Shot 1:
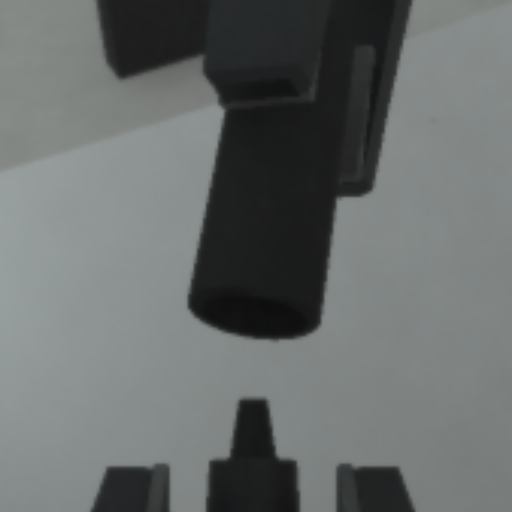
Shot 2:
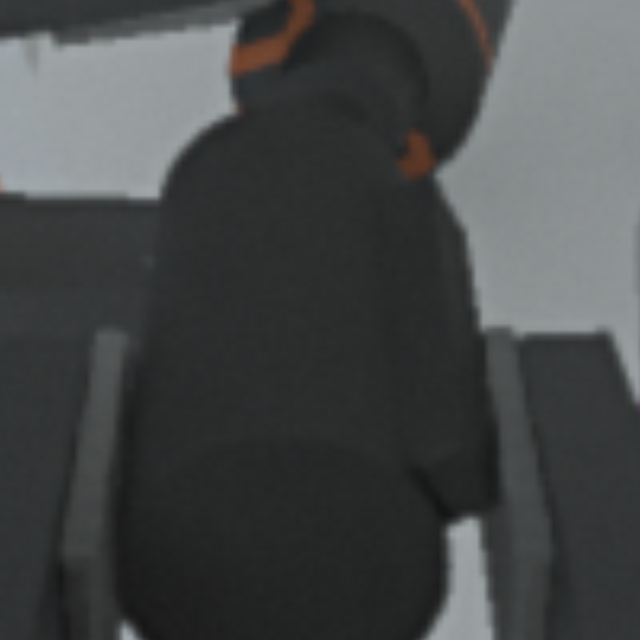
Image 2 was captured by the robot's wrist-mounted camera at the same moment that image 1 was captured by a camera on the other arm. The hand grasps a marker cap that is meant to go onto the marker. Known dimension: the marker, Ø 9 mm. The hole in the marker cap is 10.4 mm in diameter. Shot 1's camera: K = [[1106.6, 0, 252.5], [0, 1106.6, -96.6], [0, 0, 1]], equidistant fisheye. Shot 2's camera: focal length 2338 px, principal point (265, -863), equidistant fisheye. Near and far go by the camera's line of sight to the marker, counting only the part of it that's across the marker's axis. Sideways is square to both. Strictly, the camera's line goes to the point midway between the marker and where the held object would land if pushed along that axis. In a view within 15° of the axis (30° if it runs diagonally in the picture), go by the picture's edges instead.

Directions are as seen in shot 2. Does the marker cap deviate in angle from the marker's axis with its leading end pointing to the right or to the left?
left
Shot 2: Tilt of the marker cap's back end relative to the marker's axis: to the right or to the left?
right
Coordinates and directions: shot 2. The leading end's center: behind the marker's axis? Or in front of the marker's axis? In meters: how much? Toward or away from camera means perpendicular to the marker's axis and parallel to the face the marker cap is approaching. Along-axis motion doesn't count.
0.0000 m
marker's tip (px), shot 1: (253, 400)
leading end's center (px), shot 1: (253, 316)
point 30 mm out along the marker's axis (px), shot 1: (253, 113)
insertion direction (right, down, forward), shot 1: [0.00, 0.81, -0.58]
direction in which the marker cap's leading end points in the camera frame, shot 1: [-0.15, 0.73, -0.67]
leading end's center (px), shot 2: (285, 214)
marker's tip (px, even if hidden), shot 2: (312, 162)
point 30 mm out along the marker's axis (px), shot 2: (193, 388)
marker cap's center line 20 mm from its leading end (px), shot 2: (283, 411)
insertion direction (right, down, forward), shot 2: [0.18, 0.09, 0.98]
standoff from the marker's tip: 0.0083 m
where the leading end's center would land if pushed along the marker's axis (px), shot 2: (312, 161)
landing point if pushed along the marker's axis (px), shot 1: (253, 400)
